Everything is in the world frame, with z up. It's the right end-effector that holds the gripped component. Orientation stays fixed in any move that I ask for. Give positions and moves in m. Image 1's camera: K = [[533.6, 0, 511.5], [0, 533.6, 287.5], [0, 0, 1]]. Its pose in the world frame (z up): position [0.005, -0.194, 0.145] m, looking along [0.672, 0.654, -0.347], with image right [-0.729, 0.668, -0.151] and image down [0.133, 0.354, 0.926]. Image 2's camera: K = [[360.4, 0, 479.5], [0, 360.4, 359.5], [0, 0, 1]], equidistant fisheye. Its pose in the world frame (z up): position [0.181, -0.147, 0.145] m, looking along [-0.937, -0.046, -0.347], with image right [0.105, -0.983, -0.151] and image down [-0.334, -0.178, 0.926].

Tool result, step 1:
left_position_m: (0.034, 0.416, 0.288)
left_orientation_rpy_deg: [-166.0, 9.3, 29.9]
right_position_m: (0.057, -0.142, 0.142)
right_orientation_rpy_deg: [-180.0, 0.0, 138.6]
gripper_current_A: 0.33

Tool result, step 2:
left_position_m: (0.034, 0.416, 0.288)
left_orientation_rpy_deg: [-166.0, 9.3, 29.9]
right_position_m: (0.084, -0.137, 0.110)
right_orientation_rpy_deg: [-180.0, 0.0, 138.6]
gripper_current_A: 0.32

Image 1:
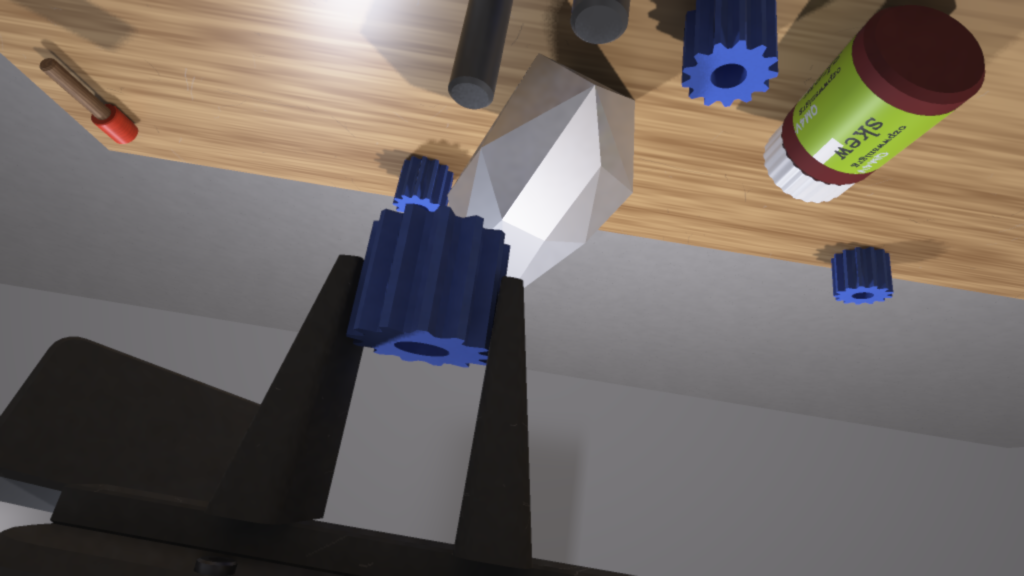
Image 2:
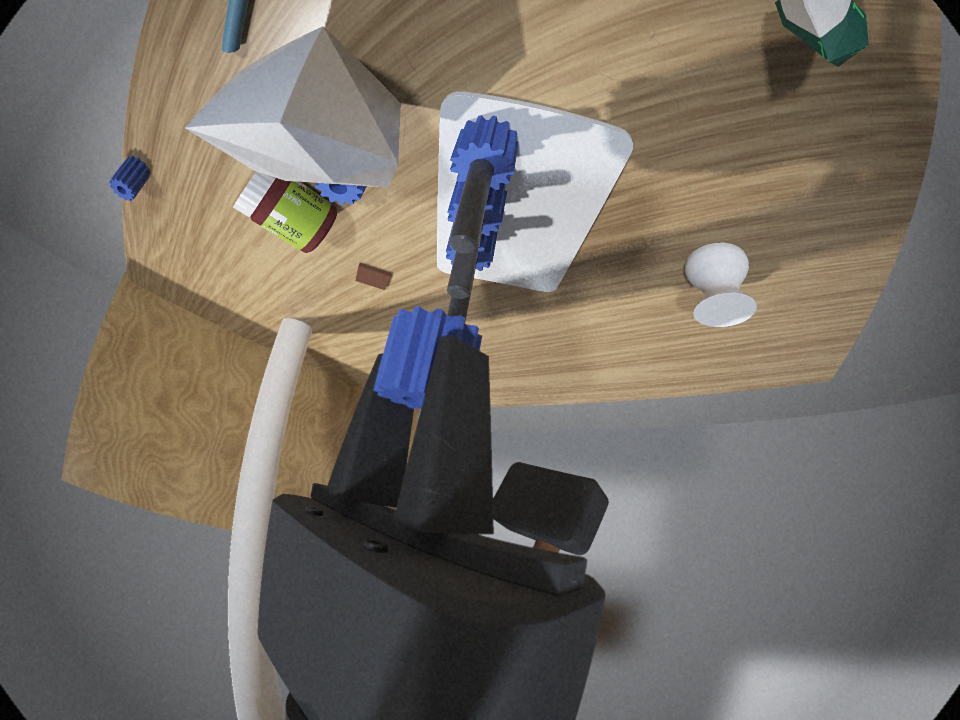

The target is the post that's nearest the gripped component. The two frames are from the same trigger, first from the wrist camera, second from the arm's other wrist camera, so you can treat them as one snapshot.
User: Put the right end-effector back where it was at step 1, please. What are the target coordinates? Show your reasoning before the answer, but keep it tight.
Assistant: Now at (0.084, -0.137, 0.110)
Move by (-0.027, -0.005, 0.032)
x: 0.084 - 0.027 = 0.057
y: -0.137 - 0.005 = -0.142
z: 0.110 + 0.032 = 0.142
So: (0.057, -0.142, 0.142)

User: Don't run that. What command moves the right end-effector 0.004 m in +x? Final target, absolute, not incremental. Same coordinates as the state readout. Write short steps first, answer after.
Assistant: Now at (0.084, -0.137, 0.110)
Move by (0.004, 0.000, 0.000)
x: 0.084 + 0.004 = 0.088
y: -0.137 + 0.000 = -0.137
z: 0.110 + 0.000 = 0.110
So: (0.088, -0.137, 0.110)

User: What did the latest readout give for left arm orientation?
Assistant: [-166.0, 9.3, 29.9]

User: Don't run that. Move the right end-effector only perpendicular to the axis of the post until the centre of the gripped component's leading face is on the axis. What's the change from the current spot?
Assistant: (-0.001, -0.002, 0.000)
